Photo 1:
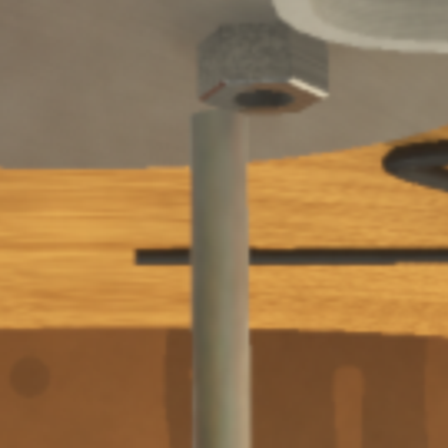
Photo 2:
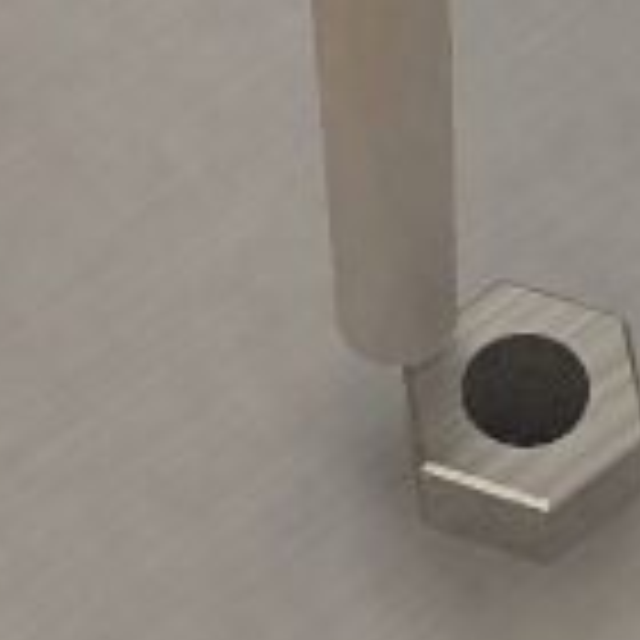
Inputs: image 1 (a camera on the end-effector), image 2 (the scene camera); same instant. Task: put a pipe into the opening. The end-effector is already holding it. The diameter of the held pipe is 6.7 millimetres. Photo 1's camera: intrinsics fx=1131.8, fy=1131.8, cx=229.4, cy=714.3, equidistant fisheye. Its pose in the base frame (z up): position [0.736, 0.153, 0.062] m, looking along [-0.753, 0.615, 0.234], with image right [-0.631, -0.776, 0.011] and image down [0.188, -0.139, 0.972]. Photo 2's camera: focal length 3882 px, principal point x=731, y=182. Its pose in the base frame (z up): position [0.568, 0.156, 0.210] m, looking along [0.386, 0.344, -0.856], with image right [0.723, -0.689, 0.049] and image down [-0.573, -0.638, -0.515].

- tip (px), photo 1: x=218, y=117
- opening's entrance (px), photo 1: x=263, y=99
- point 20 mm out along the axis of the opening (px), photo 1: x=265, y=268
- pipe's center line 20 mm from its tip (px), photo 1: x=220, y=279
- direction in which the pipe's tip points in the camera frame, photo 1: [-0.01, -0.97, -0.23]
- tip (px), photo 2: x=397, y=313
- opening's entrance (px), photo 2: x=525, y=389
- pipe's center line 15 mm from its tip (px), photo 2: x=389, y=172
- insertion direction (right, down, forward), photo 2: [-0.05, 0.51, 0.86]
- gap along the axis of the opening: 0 mm
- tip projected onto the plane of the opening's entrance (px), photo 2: x=397, y=314
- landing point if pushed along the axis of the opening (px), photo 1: x=218, y=116

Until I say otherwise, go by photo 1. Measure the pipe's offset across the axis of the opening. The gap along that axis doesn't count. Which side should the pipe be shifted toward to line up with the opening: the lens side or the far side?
the lens side

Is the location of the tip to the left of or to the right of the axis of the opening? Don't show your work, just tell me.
left
